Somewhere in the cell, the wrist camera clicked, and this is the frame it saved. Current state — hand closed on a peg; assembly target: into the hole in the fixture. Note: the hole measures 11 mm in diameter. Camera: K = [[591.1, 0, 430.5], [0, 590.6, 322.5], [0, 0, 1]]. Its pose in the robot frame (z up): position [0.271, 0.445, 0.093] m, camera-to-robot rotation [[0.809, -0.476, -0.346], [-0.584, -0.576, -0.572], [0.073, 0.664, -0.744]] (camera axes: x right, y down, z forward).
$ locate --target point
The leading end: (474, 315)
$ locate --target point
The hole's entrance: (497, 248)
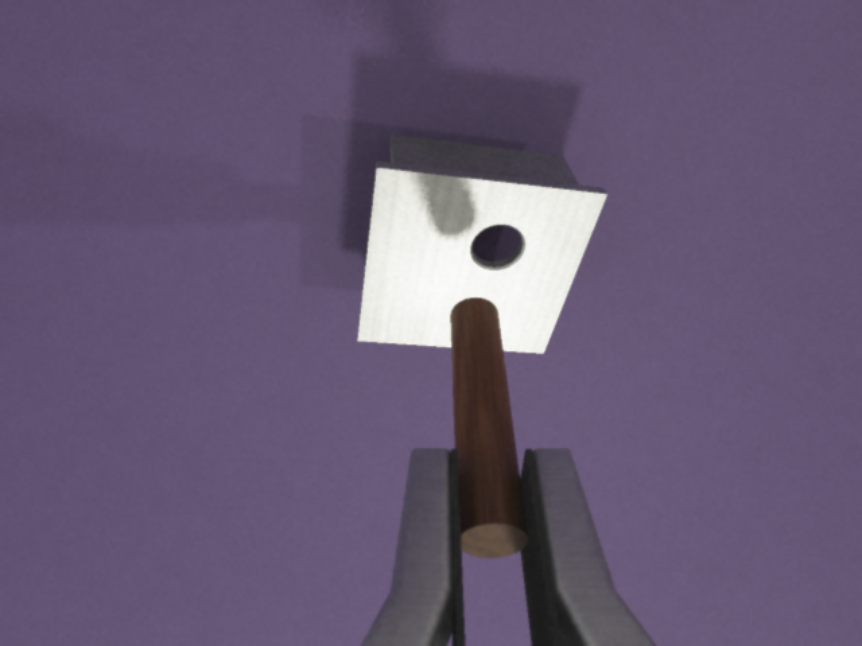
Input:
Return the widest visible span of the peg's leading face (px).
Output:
49
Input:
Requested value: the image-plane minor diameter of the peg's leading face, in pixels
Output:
36
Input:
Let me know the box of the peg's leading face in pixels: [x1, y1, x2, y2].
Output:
[450, 297, 498, 333]
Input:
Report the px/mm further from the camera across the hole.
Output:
3.8
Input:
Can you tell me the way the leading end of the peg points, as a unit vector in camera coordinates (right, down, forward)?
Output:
[0.00, -0.67, 0.74]
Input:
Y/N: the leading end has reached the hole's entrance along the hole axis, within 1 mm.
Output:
No
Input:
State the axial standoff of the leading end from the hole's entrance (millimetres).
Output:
17
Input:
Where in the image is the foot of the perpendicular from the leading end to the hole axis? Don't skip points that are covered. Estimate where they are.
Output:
(511, 297)
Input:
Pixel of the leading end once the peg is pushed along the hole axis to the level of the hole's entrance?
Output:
(464, 265)
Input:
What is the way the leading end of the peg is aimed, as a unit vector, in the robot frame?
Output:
[0.06, -0.04, -1.00]
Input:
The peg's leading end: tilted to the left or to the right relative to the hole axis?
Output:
Right
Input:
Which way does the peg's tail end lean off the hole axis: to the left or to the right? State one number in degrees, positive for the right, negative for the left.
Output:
-4
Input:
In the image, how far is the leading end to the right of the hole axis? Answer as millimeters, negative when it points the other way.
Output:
-8
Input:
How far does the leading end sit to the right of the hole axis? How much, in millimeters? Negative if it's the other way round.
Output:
-8
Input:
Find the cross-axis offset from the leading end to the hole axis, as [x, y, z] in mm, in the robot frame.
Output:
[8.1, -0.7, 0.0]
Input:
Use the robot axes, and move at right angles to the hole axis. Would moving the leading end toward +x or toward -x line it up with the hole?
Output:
+x
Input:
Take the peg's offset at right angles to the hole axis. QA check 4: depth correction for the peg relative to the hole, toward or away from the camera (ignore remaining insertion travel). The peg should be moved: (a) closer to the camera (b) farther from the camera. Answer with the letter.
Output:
a
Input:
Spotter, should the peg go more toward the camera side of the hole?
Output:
Yes
